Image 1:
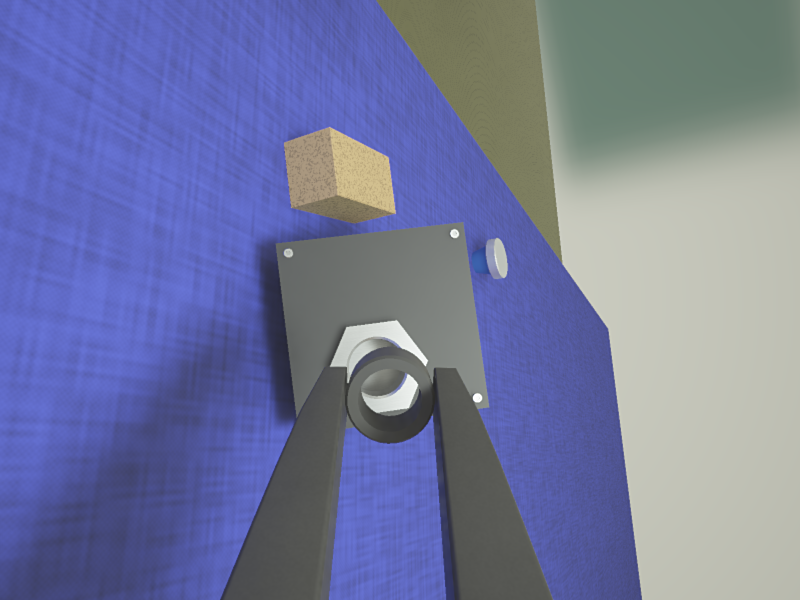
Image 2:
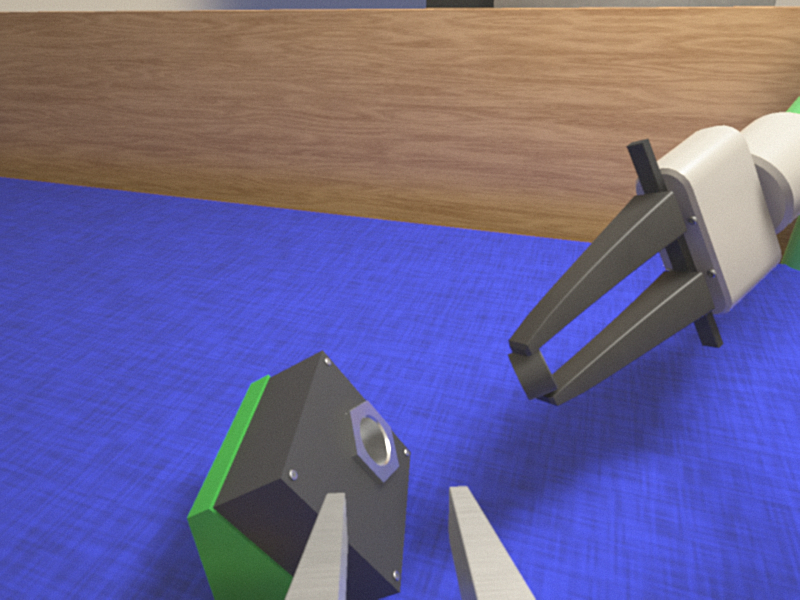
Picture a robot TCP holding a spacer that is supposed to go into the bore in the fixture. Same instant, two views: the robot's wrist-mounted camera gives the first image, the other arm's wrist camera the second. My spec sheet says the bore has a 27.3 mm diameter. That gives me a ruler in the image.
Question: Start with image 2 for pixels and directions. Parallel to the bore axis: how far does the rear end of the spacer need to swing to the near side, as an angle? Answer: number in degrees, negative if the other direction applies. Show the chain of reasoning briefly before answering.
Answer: If it were straight, the spacer would be seen about 78° from end-on
It's seen about 87° from end-on
Its rear end leans 87 - 78 = 9° to the far side, so its leading end points to the near side
Answer: +9
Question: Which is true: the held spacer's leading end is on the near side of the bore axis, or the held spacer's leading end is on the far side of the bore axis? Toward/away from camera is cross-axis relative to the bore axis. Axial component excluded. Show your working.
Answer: Leading end at [518, 377], bore at [375, 439]
Gap along the axis ≈ 88.6 mm
Pushed straight in, it lands at [376, 439]
Its miss has a component of 1.1 px to the far side
Scale that way ≈ 0.84 px/mm
Offset = 1.1 / 0.84 = 1.3 mm
Answer: Far side
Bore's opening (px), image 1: [377, 367]
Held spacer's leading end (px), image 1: [390, 387]
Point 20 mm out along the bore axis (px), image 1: [379, 370]
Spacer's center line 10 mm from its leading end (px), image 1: [390, 395]
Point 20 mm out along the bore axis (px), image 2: [405, 426]
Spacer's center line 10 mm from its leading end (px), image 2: [536, 369]
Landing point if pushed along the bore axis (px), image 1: [376, 370]
